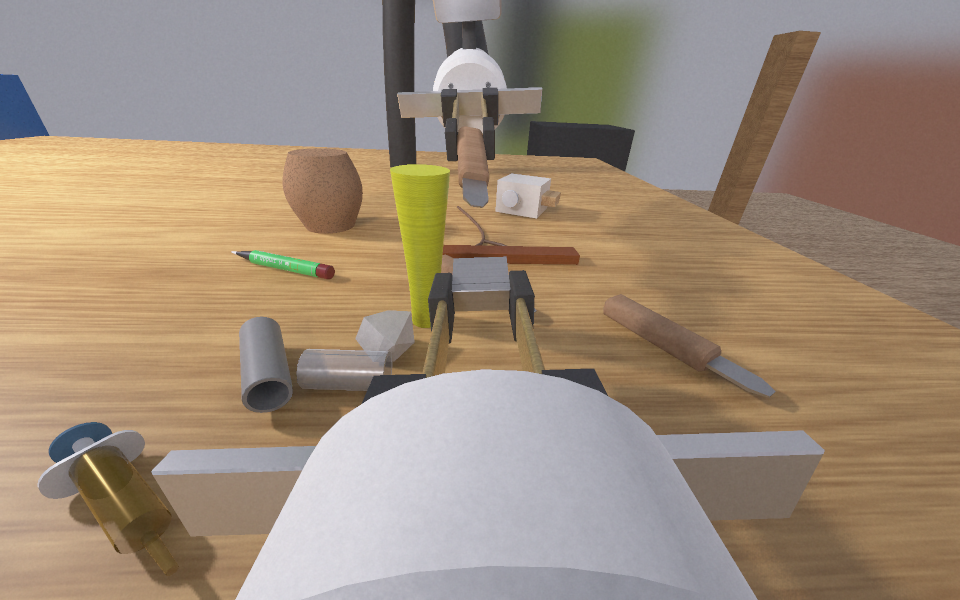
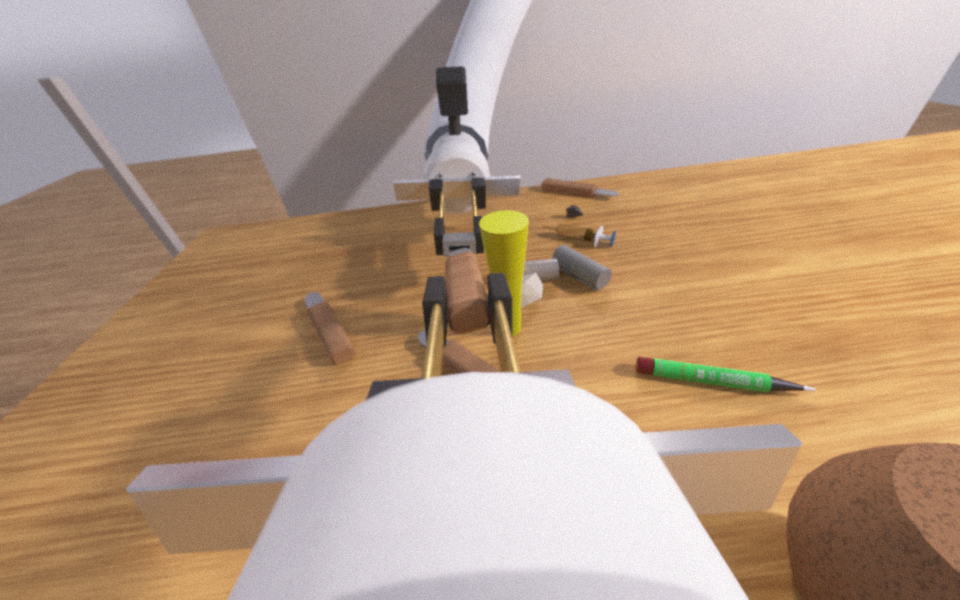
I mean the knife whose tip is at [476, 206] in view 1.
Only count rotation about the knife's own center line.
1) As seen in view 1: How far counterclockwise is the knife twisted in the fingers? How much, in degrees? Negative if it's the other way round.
-13

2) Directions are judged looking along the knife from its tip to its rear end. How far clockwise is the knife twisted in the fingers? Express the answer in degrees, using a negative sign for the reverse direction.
+13

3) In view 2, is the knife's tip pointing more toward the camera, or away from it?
Away

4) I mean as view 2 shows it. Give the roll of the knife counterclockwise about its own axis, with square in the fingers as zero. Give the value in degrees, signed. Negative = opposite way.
+13
